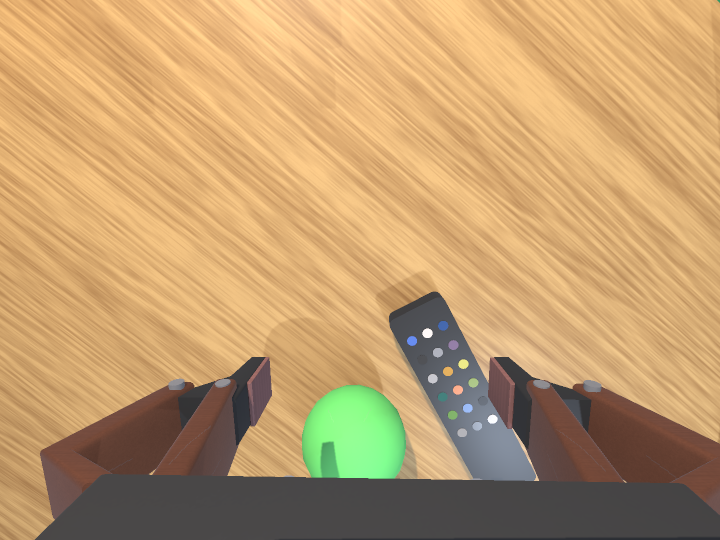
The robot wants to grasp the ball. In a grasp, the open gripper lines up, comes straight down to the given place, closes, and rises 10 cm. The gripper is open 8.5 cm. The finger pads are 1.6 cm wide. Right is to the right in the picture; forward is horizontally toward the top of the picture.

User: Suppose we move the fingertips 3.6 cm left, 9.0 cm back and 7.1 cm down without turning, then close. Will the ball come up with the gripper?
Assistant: No

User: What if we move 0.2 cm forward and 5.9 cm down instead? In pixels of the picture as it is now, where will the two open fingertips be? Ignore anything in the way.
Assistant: [301, 323] and [454, 323]

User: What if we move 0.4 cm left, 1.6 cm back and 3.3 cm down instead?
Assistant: [284, 374] and [455, 374]
